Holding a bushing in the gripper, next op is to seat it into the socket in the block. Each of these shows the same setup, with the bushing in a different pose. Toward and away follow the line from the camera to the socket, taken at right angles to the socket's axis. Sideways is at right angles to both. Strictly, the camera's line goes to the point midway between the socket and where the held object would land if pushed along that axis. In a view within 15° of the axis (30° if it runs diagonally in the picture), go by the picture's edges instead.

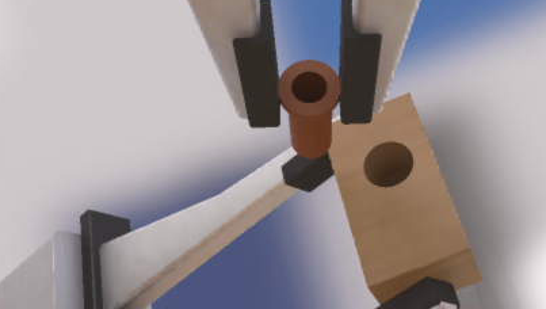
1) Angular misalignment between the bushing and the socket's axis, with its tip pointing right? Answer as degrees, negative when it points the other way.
-12.8
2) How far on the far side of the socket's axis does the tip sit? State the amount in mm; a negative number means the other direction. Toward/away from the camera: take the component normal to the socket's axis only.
8.4
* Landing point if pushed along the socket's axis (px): x=326, y=163

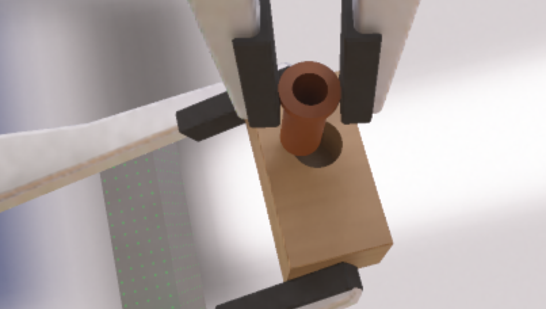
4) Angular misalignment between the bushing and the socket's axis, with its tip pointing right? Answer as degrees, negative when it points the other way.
0.0
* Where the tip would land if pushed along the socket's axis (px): x=299, y=140
